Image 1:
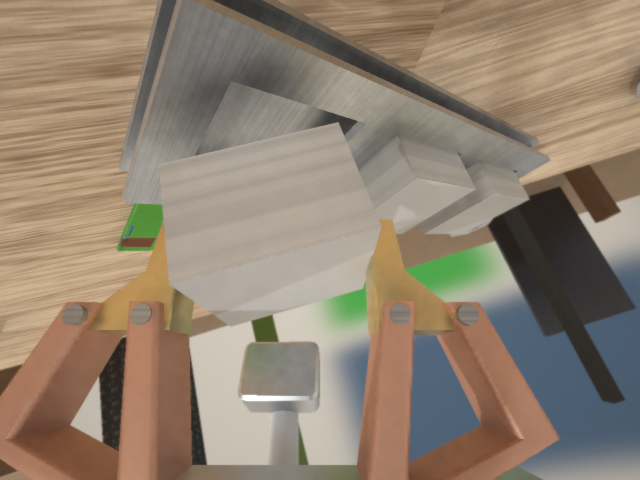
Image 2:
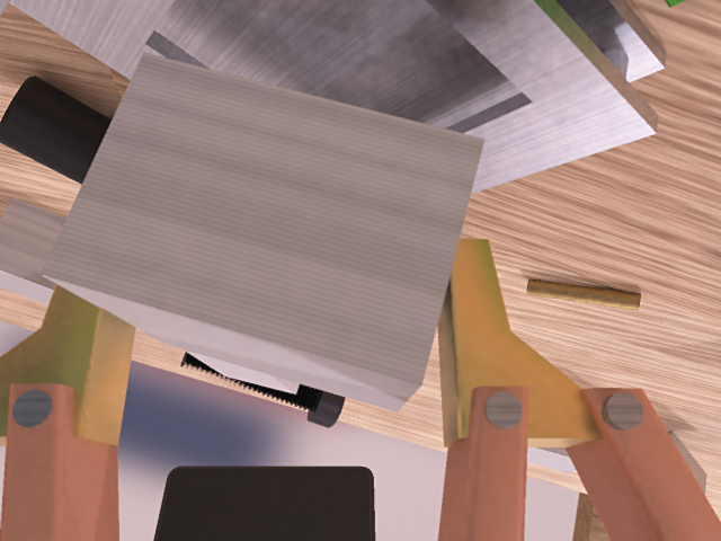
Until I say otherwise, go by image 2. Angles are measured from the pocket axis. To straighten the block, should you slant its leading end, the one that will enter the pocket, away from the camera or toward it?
away

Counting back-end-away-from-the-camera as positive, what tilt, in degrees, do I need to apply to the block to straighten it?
-5.0 degrees

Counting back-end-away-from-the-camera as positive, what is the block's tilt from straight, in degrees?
5.0 degrees

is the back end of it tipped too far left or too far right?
right

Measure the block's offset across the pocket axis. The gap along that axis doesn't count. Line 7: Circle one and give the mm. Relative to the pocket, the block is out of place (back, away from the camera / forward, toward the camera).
Back, away from the camera, 3.6 mm

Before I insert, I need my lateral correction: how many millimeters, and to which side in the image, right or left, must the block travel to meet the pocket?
5.4 mm, left
